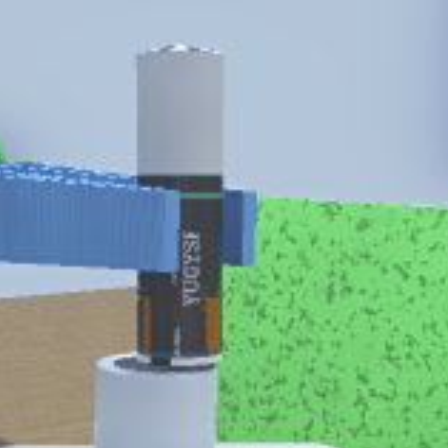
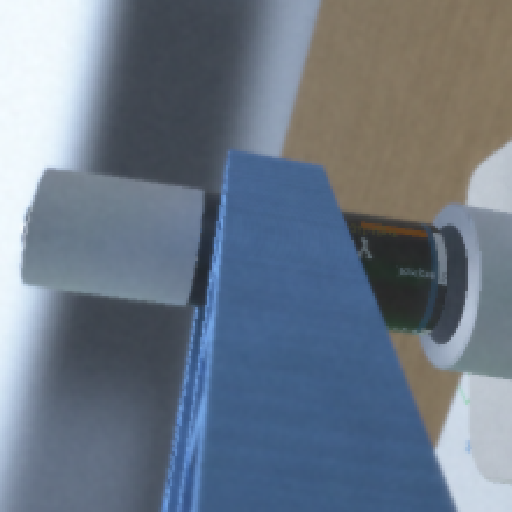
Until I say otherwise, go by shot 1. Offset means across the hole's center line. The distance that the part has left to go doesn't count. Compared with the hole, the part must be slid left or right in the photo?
Left
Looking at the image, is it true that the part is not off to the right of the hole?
No
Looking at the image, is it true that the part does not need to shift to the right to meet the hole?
Yes
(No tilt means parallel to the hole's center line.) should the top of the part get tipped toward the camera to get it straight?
yes
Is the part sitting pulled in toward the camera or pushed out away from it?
Pulled in toward the camera, 0.9 mm.
